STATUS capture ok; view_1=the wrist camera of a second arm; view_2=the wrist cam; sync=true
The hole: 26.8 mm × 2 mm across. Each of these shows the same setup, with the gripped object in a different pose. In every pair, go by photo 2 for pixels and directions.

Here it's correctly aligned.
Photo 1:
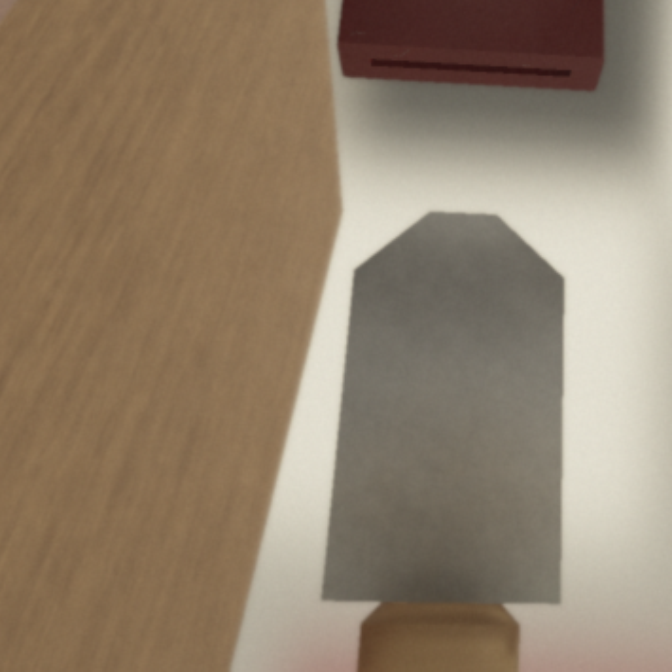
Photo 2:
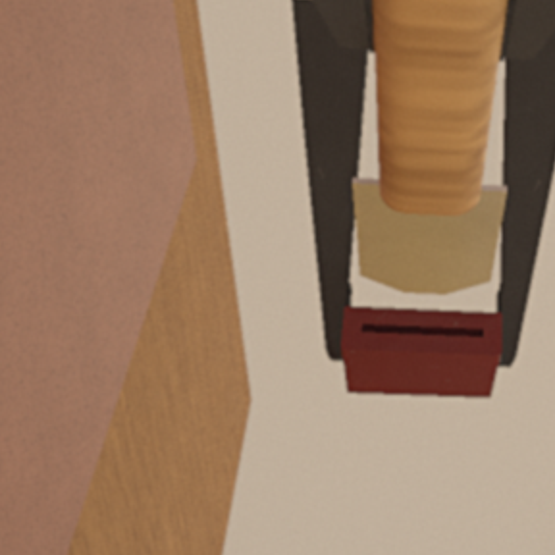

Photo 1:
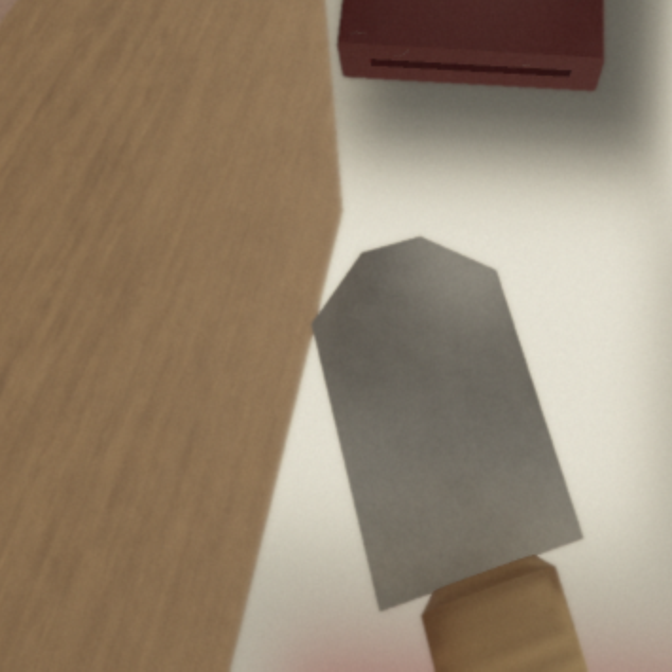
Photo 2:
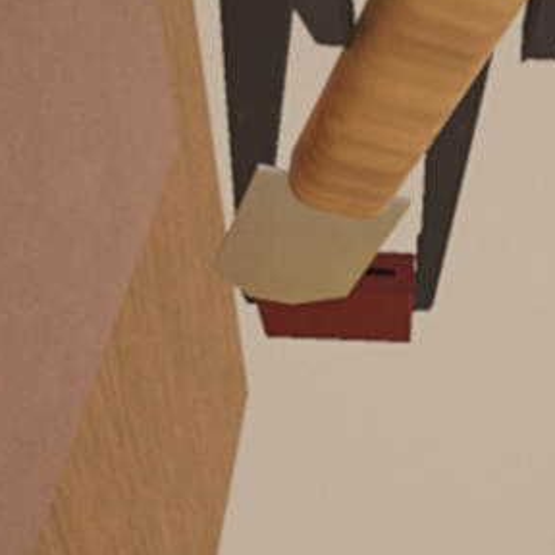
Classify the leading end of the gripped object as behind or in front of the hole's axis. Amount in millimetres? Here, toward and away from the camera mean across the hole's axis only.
In front, 13.0 mm
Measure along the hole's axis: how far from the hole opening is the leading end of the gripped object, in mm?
20.0 mm
